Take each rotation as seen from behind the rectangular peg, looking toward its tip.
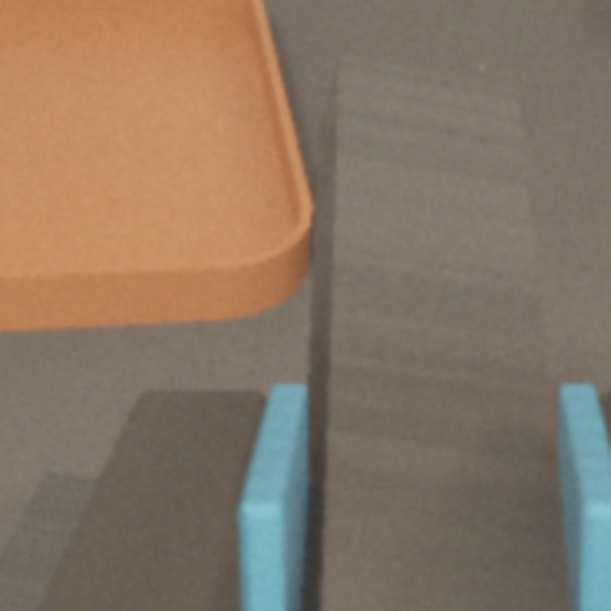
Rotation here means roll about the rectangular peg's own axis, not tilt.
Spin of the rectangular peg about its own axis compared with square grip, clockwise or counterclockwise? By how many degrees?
Clockwise, 15°
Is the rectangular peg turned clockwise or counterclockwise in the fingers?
Clockwise
